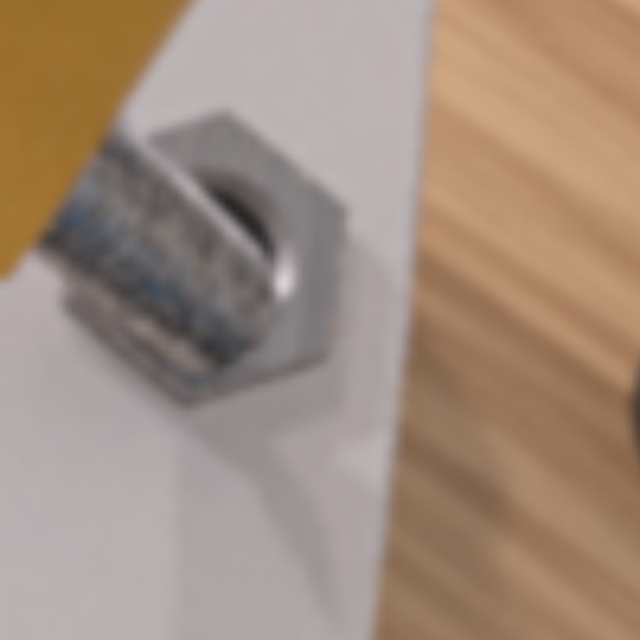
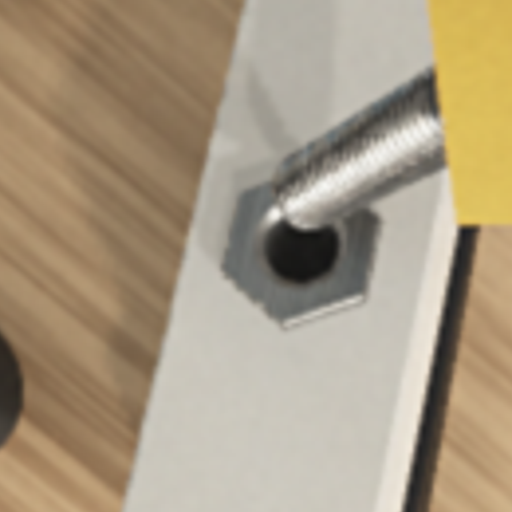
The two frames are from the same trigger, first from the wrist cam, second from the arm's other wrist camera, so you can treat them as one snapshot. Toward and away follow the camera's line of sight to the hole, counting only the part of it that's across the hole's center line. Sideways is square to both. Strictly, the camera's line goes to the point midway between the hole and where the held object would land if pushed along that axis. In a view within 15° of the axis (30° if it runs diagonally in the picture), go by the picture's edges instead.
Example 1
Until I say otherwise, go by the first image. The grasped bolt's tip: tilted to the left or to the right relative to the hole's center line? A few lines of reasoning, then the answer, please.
Tip at (213, 306)
20 mm back along its center line: (92, 200)
If it were straight, that would be at (287, 203)
The difference has a component of 181.3 px to the left
At about 16.31 px/mm, that's 181.3 / 16.31 = 11.1 mm
Its back end leans asin(11.1 / 20) = 34° that way, so its tip points to the right
So: Right
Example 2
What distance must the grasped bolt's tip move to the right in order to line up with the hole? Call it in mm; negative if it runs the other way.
1.2
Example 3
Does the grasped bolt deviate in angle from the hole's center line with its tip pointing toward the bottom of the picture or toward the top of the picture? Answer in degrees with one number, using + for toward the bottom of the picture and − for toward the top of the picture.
4
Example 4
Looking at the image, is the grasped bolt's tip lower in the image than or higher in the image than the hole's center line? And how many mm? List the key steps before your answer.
Tip at (213, 306), hole at (211, 249)
Gap along the axis ≈ 4.1 mm
Pushed straight in, it lands at (200, 324)
Its miss has a component of 75.1 px toward the bottom of the picture
Scale that way ≈ 13.49 px/mm
Offset = 75.1 / 13.49 = 5.6 mm
So: 5.6 mm lower
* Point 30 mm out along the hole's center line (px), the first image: (322, 78)
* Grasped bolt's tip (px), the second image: (305, 192)
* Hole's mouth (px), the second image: (300, 243)
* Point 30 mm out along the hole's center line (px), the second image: (255, 156)
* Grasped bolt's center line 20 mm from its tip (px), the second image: (380, 150)
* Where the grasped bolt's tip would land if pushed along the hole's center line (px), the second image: (310, 203)
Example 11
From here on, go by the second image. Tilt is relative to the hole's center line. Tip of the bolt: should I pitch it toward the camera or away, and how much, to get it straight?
Toward, 19°
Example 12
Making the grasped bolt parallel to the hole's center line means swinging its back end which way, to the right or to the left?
Left
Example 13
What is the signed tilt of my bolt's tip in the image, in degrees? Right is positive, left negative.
-28°
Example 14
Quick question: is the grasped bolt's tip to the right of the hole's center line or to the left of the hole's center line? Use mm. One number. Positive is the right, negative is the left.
3.4
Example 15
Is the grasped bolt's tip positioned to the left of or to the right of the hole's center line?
Right
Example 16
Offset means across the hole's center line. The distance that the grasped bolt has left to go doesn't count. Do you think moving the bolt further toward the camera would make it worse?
No
